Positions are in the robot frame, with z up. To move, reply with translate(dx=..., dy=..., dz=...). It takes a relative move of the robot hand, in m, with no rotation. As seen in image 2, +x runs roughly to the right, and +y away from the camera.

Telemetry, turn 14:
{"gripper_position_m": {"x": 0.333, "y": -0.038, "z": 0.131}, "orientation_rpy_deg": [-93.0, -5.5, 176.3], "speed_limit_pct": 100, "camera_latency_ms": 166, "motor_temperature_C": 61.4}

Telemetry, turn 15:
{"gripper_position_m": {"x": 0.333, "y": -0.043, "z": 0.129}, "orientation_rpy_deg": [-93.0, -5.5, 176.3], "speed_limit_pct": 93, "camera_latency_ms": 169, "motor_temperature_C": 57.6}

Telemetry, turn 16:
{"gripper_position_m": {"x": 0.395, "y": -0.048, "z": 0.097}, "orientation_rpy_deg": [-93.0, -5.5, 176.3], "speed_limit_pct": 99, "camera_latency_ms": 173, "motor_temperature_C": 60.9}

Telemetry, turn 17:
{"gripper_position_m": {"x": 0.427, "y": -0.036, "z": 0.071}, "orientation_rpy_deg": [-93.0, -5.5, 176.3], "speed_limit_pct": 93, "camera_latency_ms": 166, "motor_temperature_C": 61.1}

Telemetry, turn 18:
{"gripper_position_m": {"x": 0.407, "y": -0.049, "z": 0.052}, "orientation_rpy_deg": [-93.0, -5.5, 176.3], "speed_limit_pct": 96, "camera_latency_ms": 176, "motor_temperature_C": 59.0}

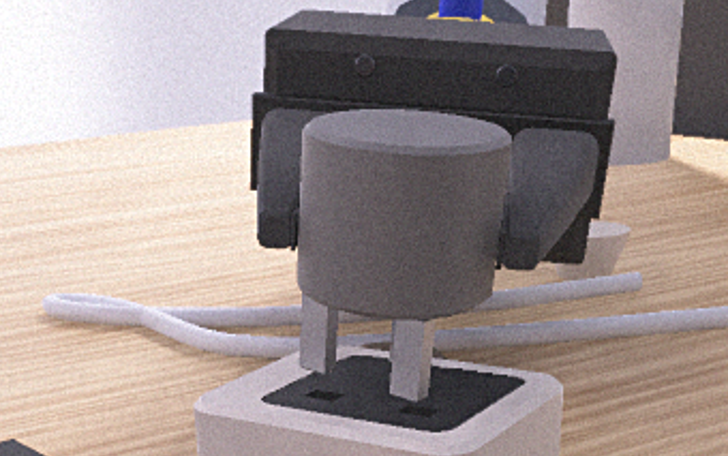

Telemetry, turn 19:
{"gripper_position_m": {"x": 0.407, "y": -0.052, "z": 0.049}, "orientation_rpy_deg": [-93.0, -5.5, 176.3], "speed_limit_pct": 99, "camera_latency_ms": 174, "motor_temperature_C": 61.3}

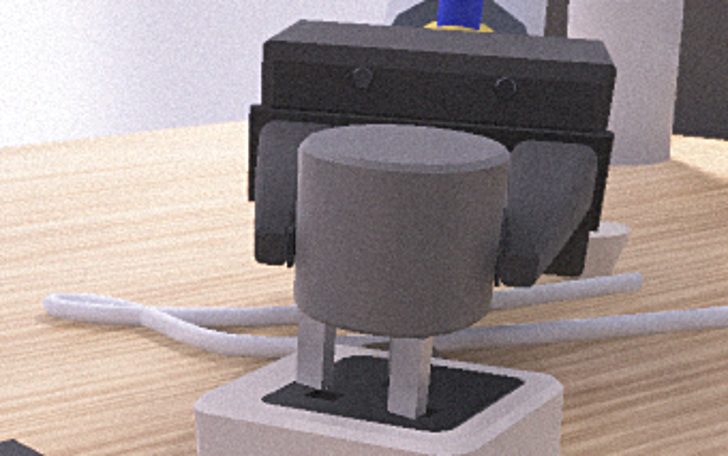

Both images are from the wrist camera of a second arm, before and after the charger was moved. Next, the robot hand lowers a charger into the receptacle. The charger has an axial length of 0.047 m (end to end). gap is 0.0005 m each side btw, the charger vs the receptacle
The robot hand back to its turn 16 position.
translate(dx=-0.012, dy=0.004, dz=0.048)
